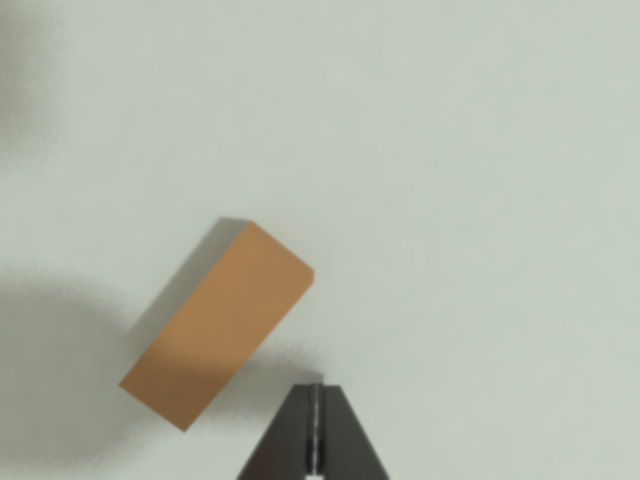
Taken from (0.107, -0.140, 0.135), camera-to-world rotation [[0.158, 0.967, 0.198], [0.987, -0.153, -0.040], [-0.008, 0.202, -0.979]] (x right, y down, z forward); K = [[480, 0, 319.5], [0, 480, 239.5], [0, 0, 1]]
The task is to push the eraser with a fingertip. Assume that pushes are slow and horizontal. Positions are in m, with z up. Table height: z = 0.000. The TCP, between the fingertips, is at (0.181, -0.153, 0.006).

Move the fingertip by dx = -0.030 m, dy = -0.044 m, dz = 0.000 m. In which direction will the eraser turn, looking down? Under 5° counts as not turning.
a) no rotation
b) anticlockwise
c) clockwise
c

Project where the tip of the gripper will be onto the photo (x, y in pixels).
(147, 324)

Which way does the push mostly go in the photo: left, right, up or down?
left

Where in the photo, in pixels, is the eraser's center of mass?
(218, 326)

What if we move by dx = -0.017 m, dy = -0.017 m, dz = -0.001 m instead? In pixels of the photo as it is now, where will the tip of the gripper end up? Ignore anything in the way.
(249, 354)
